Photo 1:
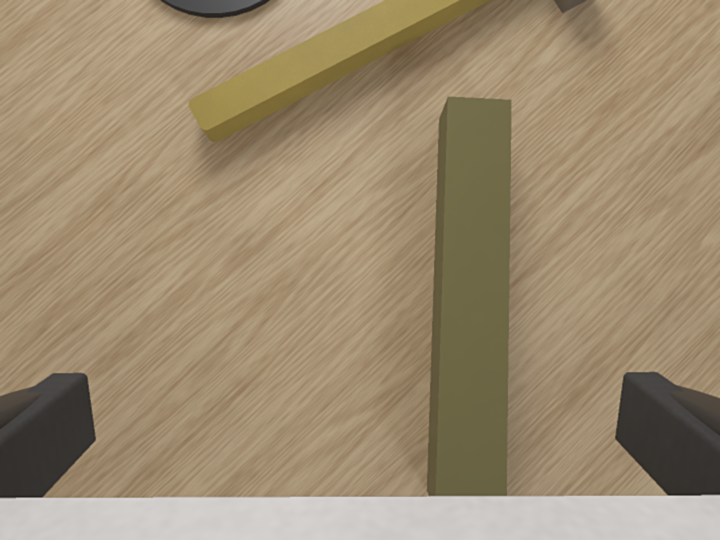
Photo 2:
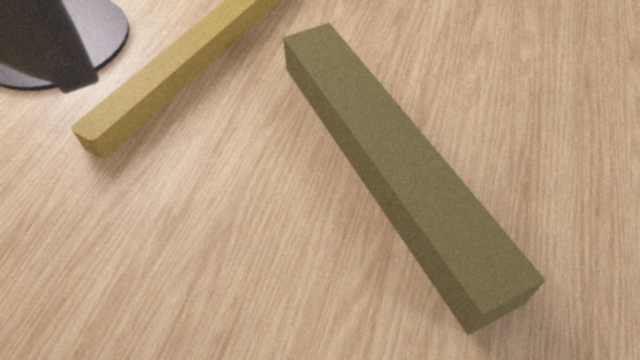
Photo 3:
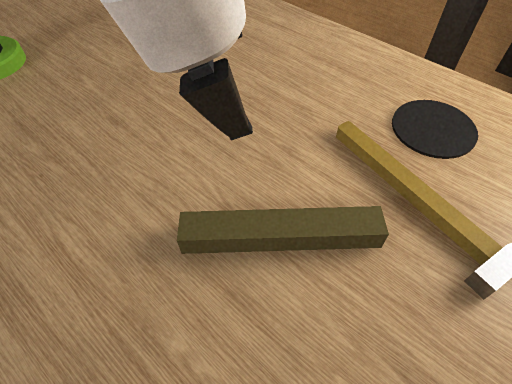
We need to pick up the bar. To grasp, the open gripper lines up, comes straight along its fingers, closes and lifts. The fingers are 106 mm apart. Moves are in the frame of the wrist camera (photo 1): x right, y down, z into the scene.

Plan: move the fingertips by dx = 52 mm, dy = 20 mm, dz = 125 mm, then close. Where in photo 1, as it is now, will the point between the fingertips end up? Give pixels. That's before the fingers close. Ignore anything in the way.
(470, 372)

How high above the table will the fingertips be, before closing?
17 mm

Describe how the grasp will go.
It's held firmly, and lifts cleanly.

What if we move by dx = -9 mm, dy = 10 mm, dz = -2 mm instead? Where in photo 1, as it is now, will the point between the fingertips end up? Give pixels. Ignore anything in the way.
(309, 461)

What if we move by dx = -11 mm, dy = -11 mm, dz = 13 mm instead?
(309, 342)

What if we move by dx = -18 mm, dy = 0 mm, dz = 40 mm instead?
(295, 366)

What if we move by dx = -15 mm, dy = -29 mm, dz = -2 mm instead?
(280, 264)

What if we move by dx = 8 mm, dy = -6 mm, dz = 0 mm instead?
(394, 374)

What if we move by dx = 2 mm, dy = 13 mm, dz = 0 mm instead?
(366, 469)

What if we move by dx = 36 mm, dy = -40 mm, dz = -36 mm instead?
(639, 169)
